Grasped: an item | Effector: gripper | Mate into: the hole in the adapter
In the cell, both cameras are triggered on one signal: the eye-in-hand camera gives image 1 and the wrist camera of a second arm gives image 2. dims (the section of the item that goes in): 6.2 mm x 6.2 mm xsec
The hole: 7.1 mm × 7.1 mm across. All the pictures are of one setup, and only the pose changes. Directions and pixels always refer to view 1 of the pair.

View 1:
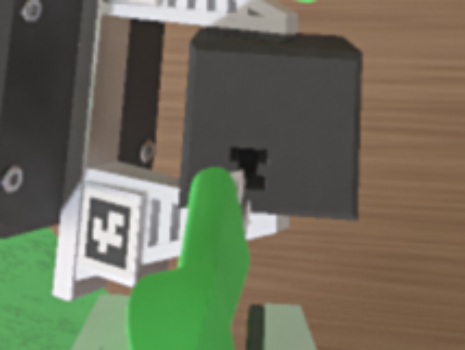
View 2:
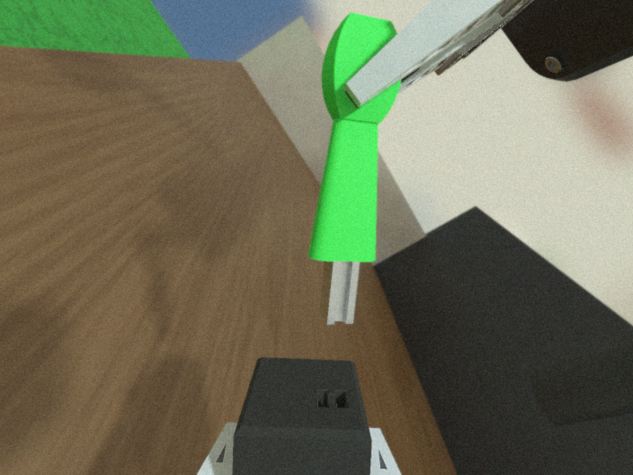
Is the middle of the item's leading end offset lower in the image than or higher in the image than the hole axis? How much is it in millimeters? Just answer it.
Higher, 1 mm

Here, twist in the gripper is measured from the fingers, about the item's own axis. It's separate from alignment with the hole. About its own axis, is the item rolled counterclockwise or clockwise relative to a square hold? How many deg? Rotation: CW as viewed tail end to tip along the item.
Counterclockwise, 16 degrees

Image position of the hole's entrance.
(248, 168)

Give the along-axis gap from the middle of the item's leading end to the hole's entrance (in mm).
21 mm

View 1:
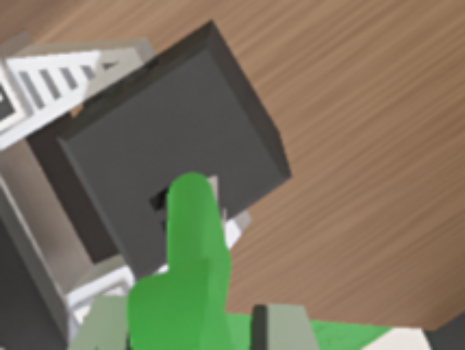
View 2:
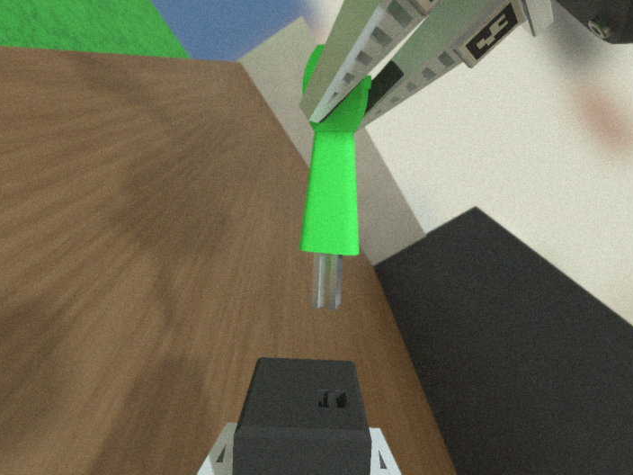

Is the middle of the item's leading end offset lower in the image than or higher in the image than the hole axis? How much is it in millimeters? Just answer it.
Higher, 6 mm

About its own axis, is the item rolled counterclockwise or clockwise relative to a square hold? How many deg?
Counterclockwise, 20 degrees

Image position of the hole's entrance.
(174, 206)

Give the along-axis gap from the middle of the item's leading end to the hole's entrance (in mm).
20 mm

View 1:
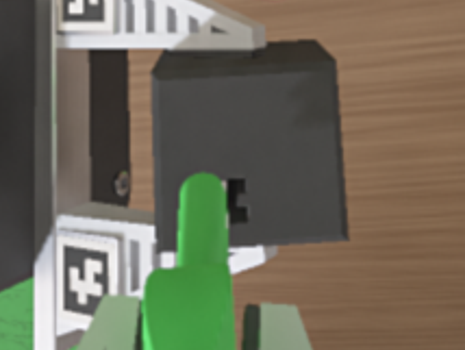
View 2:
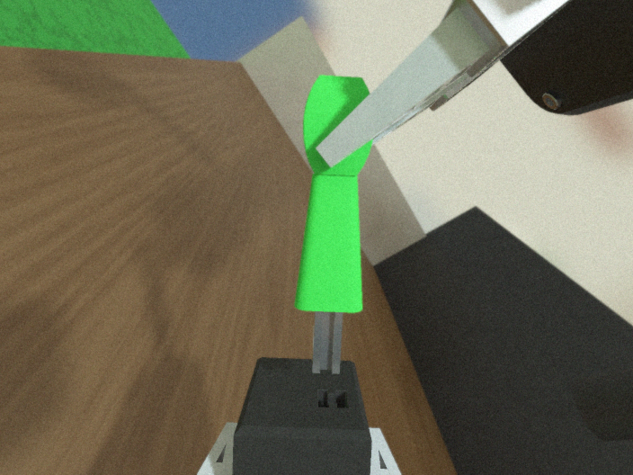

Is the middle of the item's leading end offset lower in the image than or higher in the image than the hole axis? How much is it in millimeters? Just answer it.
Higher, 2 mm

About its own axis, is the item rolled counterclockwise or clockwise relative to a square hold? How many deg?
Counterclockwise, 8 degrees

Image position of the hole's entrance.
(226, 201)

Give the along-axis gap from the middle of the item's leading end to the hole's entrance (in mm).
9 mm

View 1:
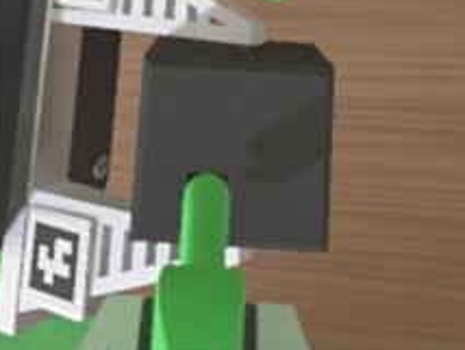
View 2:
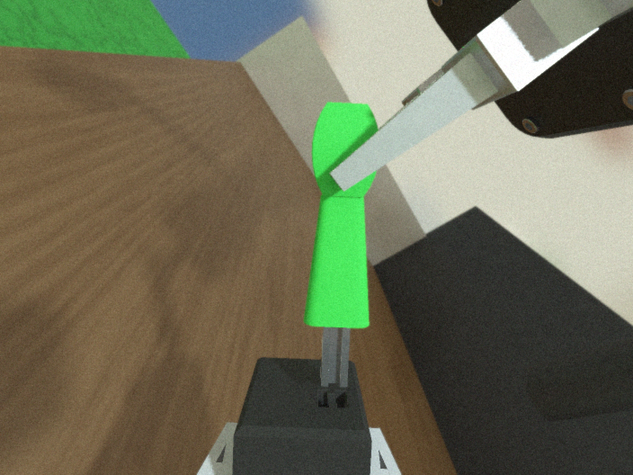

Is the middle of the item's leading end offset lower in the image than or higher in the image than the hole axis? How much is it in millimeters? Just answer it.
0 mm

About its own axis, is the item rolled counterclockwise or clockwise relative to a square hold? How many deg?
0 degrees

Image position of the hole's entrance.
(207, 197)

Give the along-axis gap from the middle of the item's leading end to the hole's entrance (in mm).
5 mm

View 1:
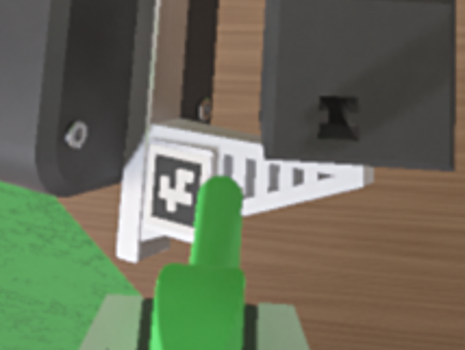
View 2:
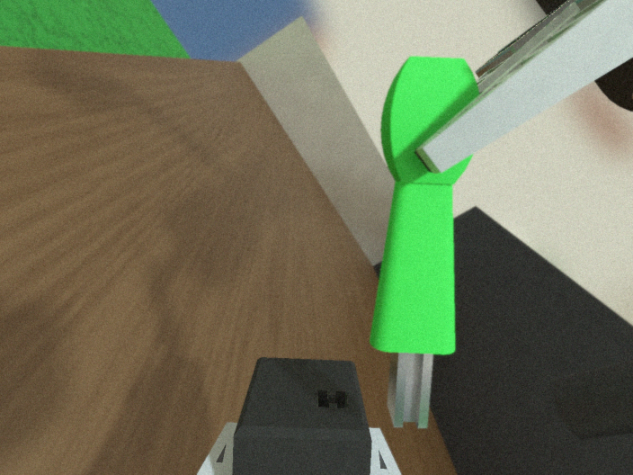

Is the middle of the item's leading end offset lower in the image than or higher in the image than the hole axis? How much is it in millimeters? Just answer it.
Lower, 12 mm

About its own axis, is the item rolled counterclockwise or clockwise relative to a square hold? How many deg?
0 degrees

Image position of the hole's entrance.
(338, 118)

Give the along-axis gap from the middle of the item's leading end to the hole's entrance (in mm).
9 mm

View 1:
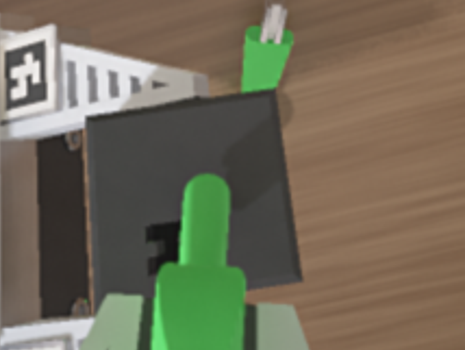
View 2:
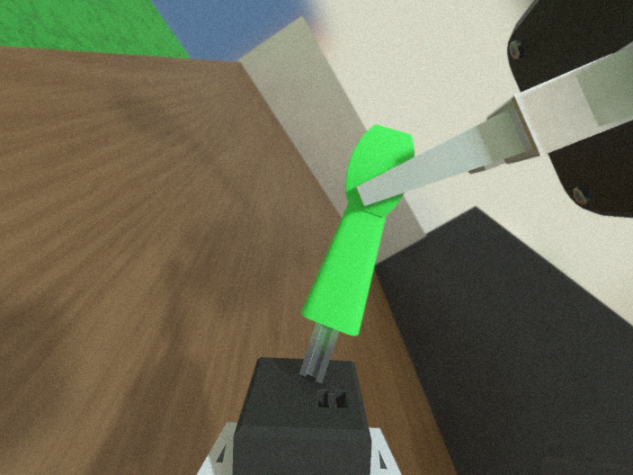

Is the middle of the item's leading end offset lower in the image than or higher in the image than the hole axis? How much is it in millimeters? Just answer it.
Higher, 6 mm

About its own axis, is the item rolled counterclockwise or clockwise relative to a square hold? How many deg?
0 degrees

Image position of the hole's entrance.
(168, 246)

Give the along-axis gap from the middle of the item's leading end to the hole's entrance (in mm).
2 mm
